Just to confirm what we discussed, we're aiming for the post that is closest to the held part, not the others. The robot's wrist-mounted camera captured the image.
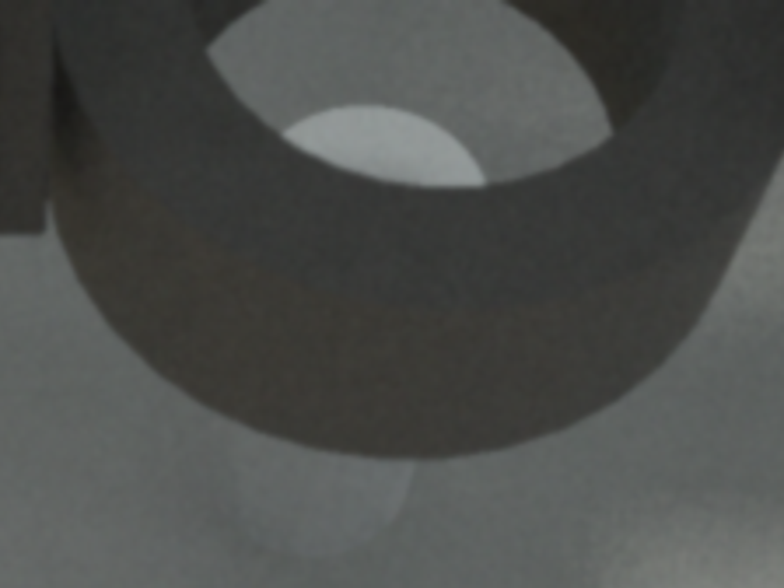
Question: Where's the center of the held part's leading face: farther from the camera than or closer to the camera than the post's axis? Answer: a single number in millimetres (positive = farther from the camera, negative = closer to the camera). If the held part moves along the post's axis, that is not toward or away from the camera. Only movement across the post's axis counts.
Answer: -5

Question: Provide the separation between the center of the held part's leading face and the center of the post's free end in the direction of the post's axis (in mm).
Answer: 9 mm

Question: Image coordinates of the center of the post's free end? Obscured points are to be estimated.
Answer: [368, 207]

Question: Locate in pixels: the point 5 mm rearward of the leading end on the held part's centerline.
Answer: [413, 68]

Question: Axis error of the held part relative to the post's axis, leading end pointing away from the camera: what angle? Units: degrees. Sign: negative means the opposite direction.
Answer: 0

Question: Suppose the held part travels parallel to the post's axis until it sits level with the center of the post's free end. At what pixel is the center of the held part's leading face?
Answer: [358, 299]

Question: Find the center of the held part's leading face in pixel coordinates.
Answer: [391, 158]

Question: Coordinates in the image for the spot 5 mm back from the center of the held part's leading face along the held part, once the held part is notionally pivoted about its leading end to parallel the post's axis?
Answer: [413, 68]

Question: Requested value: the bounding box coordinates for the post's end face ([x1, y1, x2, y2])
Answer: [248, 106, 490, 311]

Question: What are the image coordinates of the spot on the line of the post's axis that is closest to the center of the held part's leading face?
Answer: [403, 59]
